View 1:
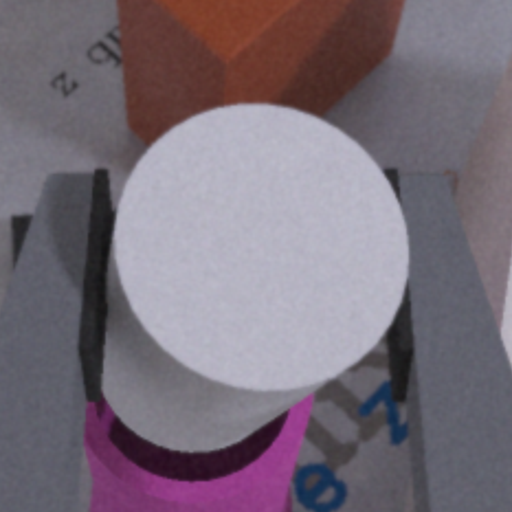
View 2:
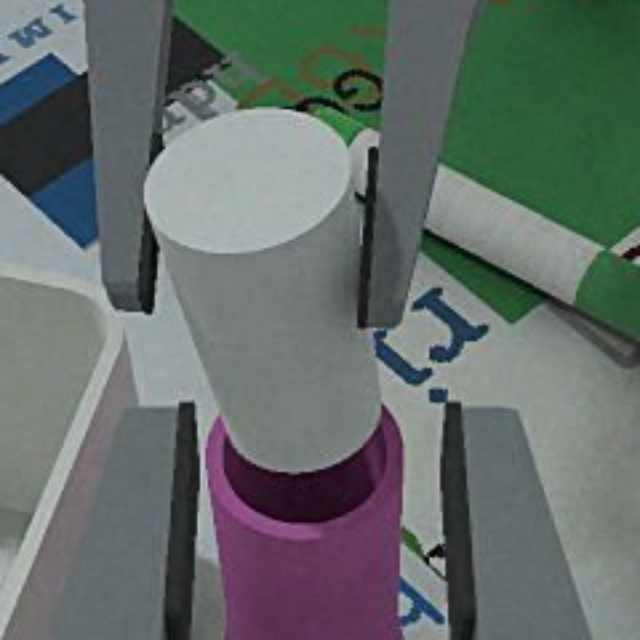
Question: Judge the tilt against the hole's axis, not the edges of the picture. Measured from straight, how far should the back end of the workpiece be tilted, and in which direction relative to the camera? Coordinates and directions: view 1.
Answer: 5°, away from the camera
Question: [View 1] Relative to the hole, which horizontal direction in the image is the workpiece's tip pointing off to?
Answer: Left
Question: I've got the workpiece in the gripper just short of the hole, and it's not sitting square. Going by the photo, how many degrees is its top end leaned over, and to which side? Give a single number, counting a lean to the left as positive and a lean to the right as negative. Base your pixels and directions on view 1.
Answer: -8°
